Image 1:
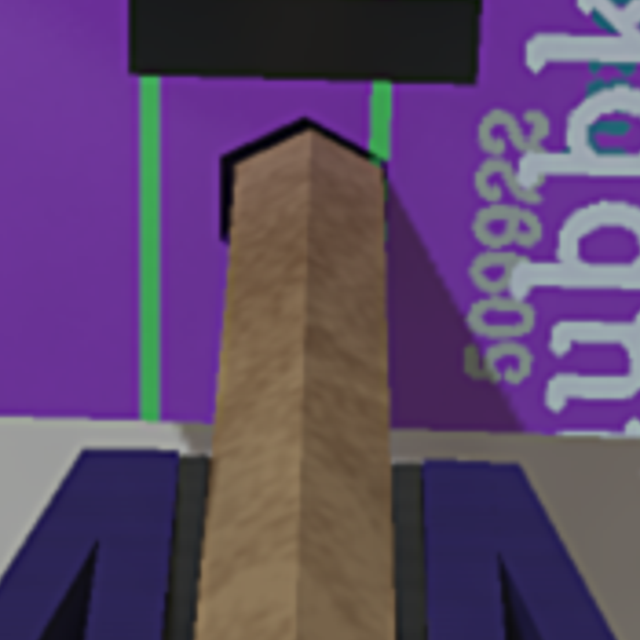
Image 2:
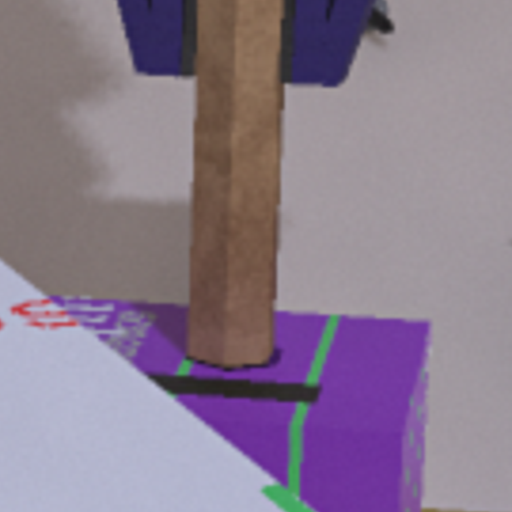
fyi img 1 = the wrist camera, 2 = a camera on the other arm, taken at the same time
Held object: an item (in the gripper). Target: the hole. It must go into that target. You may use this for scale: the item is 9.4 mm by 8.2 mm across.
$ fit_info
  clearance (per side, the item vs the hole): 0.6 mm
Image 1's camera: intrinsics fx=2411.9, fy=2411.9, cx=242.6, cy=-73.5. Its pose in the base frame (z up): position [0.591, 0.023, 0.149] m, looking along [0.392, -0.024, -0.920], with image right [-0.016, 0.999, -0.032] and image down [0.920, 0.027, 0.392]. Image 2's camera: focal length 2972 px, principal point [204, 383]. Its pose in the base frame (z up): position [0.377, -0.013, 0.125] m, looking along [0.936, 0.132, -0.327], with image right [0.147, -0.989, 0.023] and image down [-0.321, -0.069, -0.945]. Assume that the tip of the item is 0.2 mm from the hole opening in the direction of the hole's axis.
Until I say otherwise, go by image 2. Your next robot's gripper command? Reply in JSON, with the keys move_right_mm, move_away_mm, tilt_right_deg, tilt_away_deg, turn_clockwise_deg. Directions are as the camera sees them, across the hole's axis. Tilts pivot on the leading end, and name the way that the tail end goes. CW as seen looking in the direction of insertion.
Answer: {"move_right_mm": 0.3, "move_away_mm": -0.1, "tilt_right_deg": 0, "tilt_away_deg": 0, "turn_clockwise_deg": 0}
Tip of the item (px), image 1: [308, 203]
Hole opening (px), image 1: [302, 200]
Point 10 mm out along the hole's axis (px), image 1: [300, 295]
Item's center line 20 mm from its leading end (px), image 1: [302, 408]
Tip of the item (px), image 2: [230, 352]
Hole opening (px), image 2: [234, 354]
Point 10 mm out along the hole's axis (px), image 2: [236, 259]
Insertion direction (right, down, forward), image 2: [-0.02, 0.94, 0.33]
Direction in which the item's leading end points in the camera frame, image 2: [-0.03, 0.94, 0.33]
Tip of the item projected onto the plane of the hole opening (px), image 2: [230, 353]
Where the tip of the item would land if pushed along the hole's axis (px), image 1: [308, 202]
